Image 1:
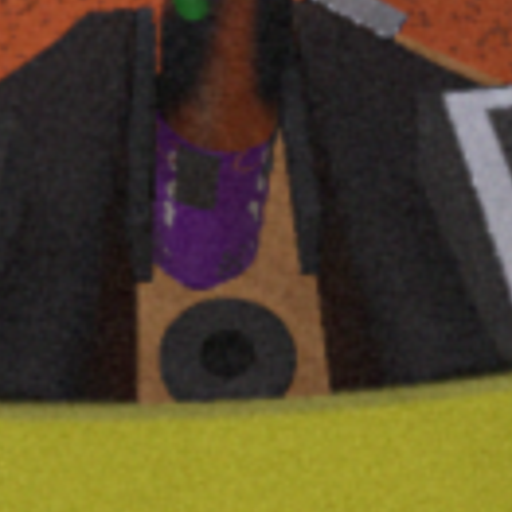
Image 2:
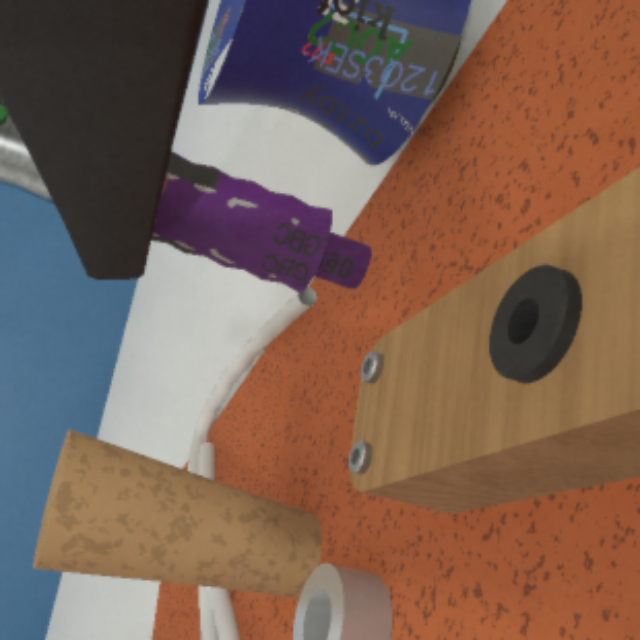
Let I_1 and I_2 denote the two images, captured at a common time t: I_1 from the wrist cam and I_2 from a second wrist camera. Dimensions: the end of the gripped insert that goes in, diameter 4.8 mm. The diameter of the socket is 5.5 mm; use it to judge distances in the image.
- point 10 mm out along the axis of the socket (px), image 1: (224, 311)
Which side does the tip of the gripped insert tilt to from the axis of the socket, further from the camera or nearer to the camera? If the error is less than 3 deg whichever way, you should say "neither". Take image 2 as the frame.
nearer
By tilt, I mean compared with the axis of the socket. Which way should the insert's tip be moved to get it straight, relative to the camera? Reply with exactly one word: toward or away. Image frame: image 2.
away
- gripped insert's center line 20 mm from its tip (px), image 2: (180, 203)
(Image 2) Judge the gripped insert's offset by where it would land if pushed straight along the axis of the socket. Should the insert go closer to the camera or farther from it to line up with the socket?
Farther
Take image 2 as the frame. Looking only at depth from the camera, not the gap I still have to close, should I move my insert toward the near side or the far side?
Toward the far side.
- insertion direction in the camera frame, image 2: [0.94, 0.25, 0.22]
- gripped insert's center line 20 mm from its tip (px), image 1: (212, 138)
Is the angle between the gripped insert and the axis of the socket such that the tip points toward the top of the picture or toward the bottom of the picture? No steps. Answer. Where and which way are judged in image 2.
down
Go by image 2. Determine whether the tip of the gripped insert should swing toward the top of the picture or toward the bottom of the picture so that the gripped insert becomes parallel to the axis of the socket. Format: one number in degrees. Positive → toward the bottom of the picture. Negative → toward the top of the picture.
-2
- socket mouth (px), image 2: (523, 321)
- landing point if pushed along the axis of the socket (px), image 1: (208, 361)
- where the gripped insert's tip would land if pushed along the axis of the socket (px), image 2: (532, 323)
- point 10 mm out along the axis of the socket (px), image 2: (445, 296)
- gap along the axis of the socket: 21 mm
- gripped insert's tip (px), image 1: (199, 267)
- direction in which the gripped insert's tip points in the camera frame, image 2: [0.94, 0.30, 0.15]
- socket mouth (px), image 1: (226, 353)
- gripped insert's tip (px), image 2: (361, 268)
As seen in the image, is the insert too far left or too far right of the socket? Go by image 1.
Too far left
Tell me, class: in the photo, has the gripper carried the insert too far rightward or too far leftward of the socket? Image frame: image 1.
It has carried it too far leftward.
